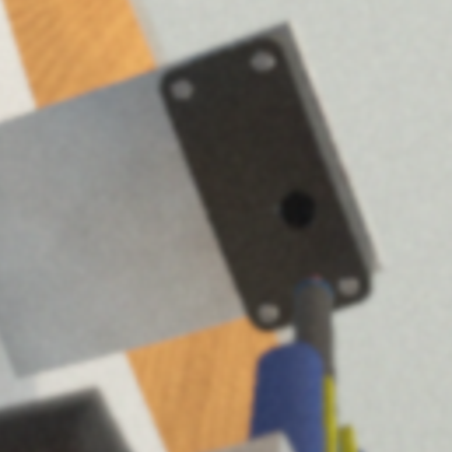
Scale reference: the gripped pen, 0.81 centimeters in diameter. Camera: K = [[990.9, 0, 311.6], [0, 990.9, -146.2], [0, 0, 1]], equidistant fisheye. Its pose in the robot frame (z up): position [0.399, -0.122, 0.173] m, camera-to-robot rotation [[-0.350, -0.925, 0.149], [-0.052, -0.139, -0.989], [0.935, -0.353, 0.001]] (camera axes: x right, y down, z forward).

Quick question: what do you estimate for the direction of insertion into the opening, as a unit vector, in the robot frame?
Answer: [0.00, -1.00, 0.00]
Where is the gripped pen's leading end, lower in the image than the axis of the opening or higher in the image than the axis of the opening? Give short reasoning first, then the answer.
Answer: Leading end at (313, 274), opening at (296, 209)
Gap along the axis ≈ 7.8 mm
Pushed straight in, it lands at (314, 265)
Its miss has a component of 55.3 px toward the bottom of the picture
Scale that way ≈ 4.11 px/mm
Offset = 55.3 / 4.11 = 13.5 mm
Answer: lower
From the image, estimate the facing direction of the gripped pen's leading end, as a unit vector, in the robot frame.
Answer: [0.15, -0.99, 0.00]
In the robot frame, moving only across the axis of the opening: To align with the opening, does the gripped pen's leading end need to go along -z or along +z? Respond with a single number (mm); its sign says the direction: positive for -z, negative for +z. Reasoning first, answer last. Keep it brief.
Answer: Move right ≈ -4.1 mm, along [-0.35, 0.00, 0.94]
Move toward the bottom of the picture ≈ -13.5 mm, along [-0.94, 0.00, -0.35]
z: -4.1 × 0.94 + -13.5 × -0.35 = 0.9 mm
Answer: -0.9
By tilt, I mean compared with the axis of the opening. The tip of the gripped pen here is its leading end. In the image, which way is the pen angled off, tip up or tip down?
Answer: Tip up
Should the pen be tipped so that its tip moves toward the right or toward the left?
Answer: Its tip should move toward the right.
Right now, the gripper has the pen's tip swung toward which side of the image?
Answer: Left
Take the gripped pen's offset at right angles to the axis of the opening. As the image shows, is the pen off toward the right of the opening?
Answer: Yes
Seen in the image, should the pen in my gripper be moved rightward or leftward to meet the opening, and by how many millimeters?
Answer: Leftward, 4.1 mm
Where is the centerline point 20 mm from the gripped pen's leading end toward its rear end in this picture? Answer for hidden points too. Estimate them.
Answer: (313, 313)
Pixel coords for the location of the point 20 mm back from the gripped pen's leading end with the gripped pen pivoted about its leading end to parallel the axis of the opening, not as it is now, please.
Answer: (308, 301)
